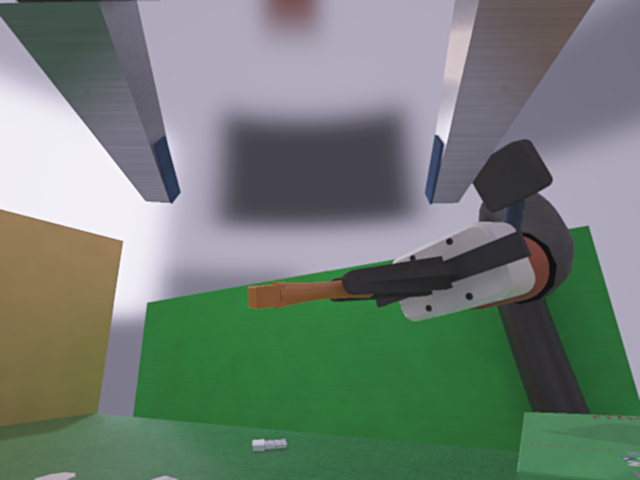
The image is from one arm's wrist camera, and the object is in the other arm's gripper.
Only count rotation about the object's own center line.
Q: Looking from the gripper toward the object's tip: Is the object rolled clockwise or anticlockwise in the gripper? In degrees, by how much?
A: Anticlockwise, 16 degrees
